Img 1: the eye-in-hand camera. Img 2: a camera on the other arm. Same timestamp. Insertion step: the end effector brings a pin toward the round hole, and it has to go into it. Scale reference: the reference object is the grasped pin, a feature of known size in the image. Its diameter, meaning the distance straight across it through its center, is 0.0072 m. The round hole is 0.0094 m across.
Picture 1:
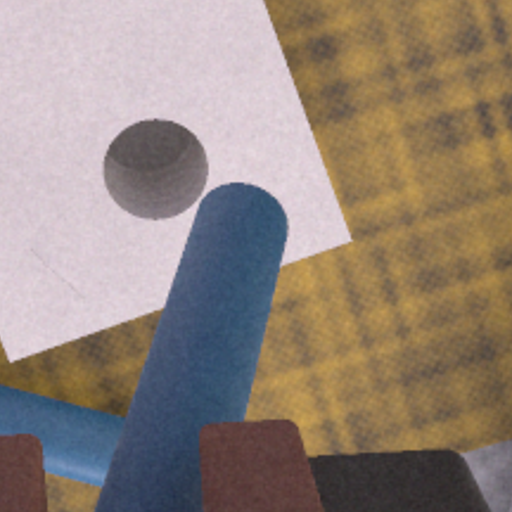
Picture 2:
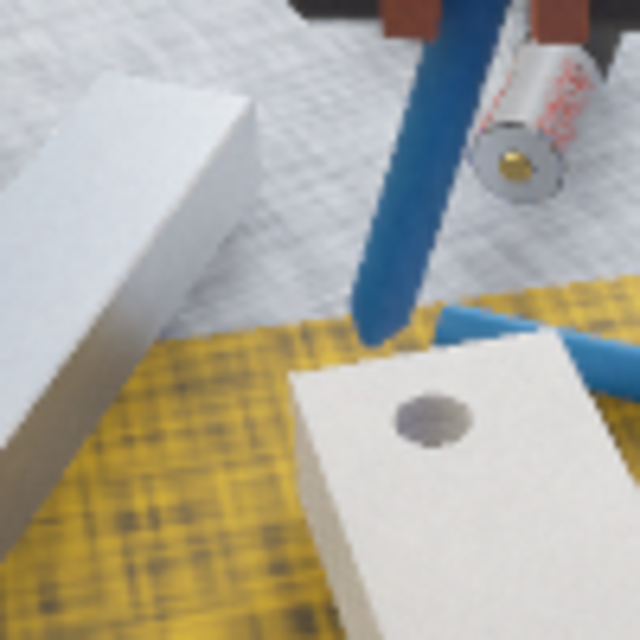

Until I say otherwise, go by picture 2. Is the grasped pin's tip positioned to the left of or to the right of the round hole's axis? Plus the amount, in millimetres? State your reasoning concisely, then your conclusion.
Tip at [369, 344], round hole at [433, 420]
Gap along the axis ≈ 12.2 mm
Pushed straight in, it lands at [373, 428]
Its miss has a component of 60.1 px to the left
Scale that way ≈ 8.74 px/mm
Offset = 60.1 / 8.74 = 6.9 mm
Answer: left, 6.9 mm

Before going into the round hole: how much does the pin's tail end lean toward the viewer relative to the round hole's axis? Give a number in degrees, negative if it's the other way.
-10

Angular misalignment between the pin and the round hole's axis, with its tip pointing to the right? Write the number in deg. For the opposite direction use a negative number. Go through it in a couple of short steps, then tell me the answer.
Tip at [369, 344]
30 mm back along its center line: [444, 97]
If it were straight, that would be at [359, 110]
The difference has a component of 85.9 px to the right
At about 9.89 px/mm, that's 85.9 / 9.89 = 8.7 mm
Its tail end leans asin(8.7 / 30) = 17° that way, so its tip points to the left
Answer: -17

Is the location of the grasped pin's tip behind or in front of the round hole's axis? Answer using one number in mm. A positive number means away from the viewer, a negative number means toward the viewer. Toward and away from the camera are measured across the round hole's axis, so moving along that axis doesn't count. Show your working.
Picture 2: tip at [369, 344], round hole at [433, 420]
Picture 1: tip at [250, 195], round hole at [155, 169]
Let g be the gap along the axis, d the offset away from picture 2's camera, and s the offset to the right in picture 2
s ≈ -6.9 mm
In picture 2 it looks 8.4 mm out along the axis: 0.76 g + 0.65 d + 0.01 s = 8.4
In picture 1 it looks 3.6 mm out along the axis: 0.32 g + 0.94 d - 0.1 s = 3.6
Solving: g = 12.0 mm, d = -1.0 mm
Answer: -1.0
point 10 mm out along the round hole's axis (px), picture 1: [164, 208]
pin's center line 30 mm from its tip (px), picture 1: [181, 433]
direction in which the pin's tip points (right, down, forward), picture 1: [0.29, -0.36, 0.89]
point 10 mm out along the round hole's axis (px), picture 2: [432, 352]
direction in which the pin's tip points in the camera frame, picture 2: [-0.31, 0.80, 0.51]
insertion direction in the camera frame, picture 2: [-0.04, 0.73, 0.69]
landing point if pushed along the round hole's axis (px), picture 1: [231, 148]
